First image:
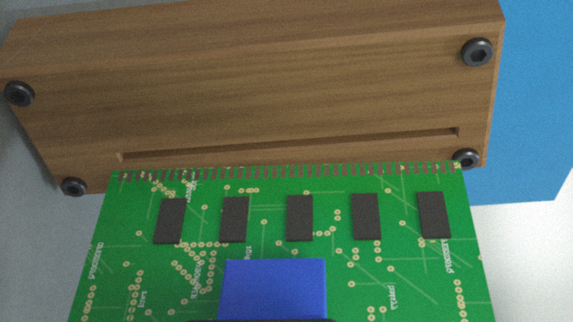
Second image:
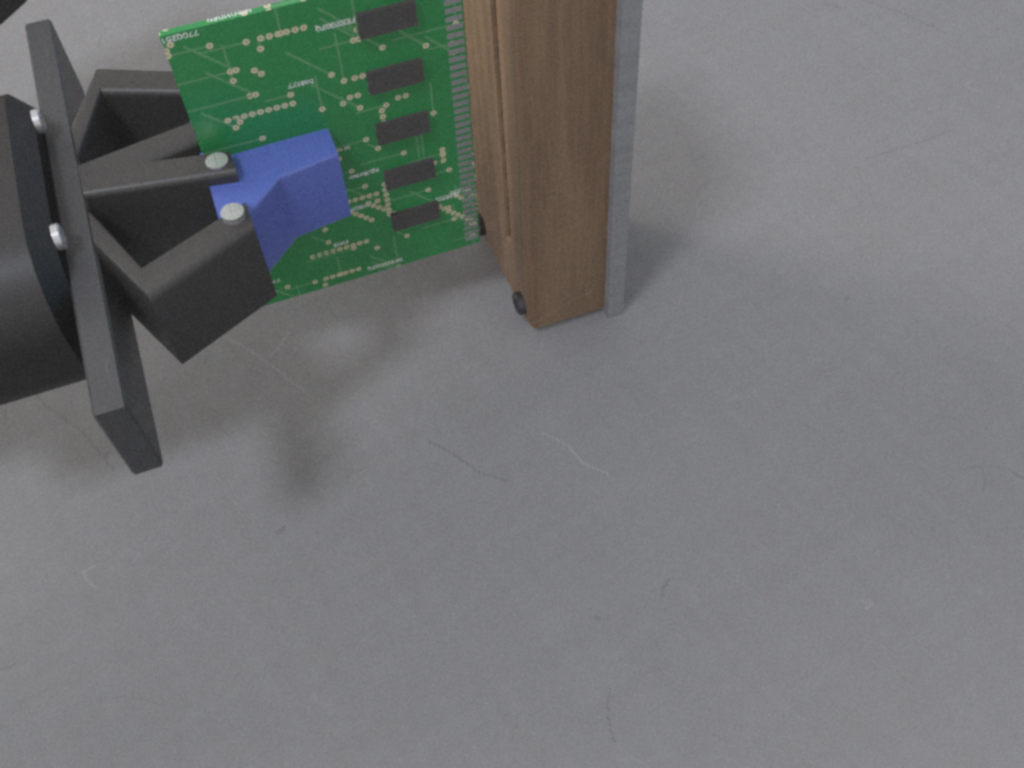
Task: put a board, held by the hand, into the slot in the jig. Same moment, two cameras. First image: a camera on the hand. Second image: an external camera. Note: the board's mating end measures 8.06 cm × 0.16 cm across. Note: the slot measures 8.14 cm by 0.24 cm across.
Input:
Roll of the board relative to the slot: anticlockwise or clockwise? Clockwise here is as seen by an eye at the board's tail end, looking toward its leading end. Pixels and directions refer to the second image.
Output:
Clockwise
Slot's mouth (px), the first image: (282, 145)
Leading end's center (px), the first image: (282, 167)
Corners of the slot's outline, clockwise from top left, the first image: (123, 154), (451, 129), (451, 136), (126, 161)
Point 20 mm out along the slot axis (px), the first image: (279, 211)
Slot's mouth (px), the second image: (500, 112)
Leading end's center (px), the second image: (470, 120)
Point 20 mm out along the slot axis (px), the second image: (416, 135)
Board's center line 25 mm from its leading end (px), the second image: (364, 149)
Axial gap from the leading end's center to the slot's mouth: 7.1 mm
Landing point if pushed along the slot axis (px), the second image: (500, 112)
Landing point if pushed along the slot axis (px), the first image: (283, 145)
